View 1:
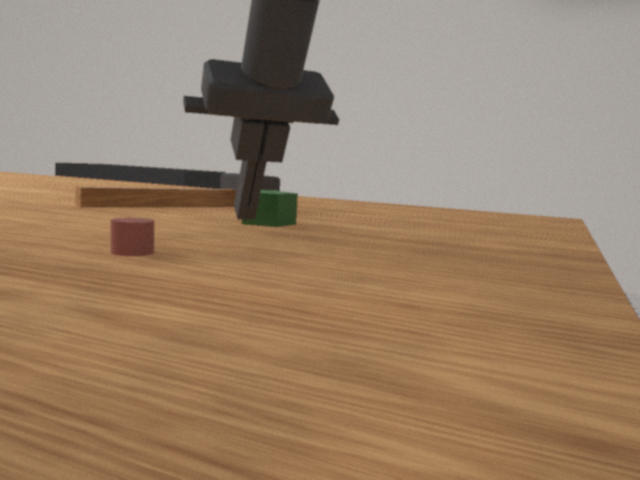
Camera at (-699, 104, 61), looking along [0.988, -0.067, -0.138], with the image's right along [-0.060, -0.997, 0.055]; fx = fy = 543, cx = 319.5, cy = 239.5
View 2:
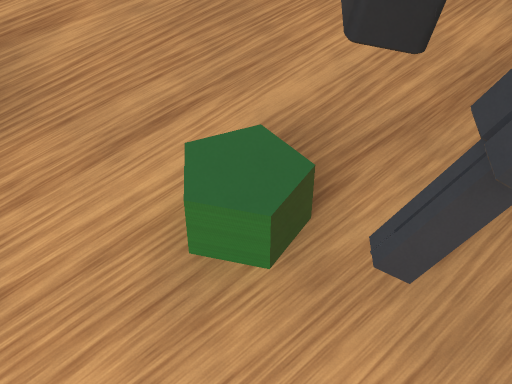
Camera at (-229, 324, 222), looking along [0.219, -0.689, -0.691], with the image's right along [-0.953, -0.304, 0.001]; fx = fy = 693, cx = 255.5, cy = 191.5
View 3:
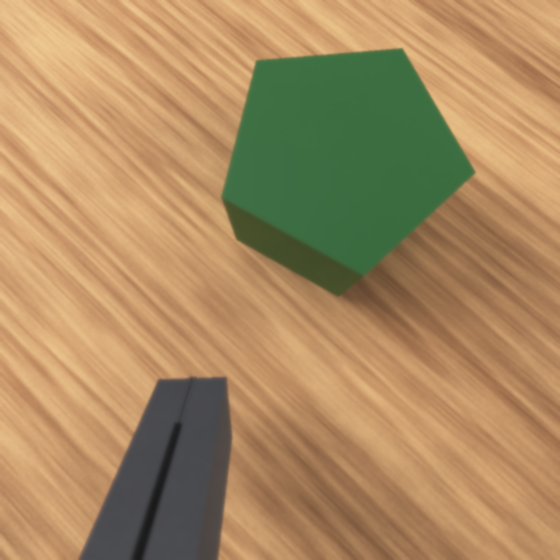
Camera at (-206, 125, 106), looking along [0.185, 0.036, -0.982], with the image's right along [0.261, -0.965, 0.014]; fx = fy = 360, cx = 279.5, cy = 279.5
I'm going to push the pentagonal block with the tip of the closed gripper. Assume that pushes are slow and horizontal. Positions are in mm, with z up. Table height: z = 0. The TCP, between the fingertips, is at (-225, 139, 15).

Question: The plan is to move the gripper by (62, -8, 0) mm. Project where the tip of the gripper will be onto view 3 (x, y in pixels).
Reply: (295, 181)

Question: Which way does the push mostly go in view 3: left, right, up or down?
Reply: up

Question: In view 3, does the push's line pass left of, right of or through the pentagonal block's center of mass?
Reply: Left of it

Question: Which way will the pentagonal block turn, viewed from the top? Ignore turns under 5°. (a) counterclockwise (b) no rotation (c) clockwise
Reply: c
